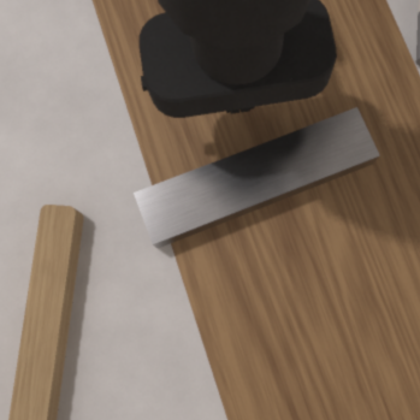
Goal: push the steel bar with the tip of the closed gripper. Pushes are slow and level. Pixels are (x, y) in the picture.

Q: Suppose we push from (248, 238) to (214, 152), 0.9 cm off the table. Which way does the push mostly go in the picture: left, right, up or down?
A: up

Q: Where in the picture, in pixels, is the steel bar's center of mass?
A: (257, 178)

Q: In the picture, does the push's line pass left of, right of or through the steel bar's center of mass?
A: Left of it

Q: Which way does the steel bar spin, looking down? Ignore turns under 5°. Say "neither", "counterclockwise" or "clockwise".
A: clockwise
